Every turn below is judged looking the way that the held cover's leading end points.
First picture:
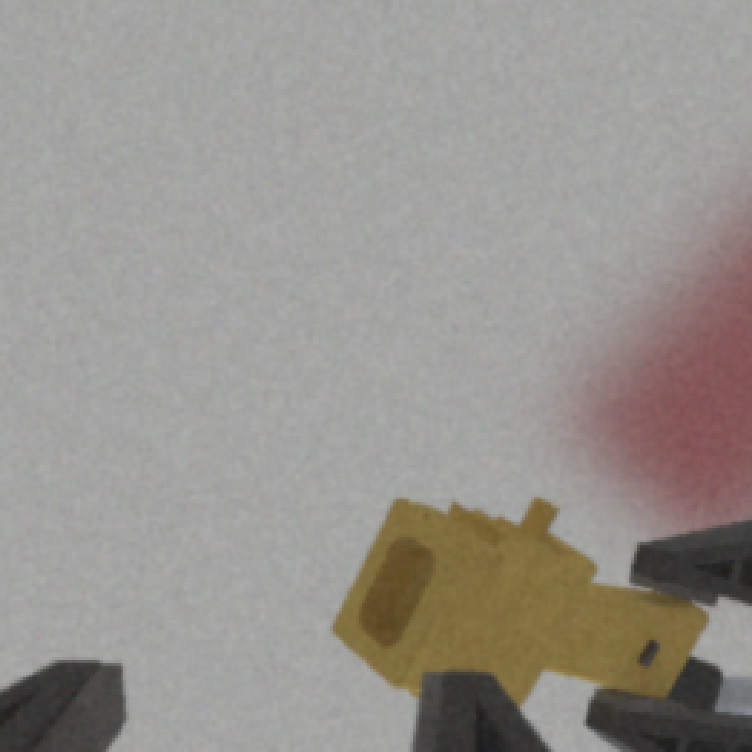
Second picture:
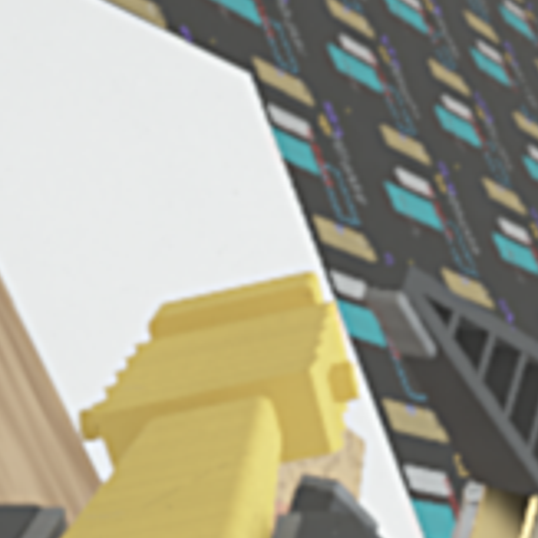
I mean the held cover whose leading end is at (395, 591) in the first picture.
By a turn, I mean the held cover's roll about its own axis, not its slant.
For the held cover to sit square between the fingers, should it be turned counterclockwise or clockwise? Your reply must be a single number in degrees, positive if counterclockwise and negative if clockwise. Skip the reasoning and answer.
-14
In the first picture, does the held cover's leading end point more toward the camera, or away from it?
toward
